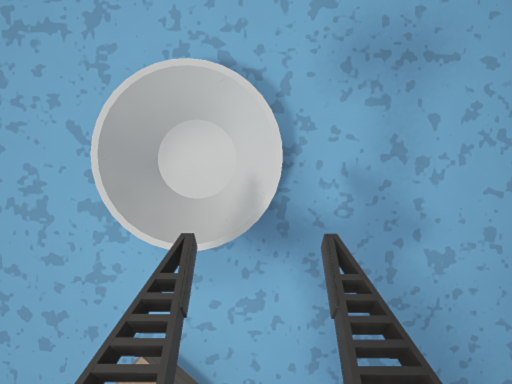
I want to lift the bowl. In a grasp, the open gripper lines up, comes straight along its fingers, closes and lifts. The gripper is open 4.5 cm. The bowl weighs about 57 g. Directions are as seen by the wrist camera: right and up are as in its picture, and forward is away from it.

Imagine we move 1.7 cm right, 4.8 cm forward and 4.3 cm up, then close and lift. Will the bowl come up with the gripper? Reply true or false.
false
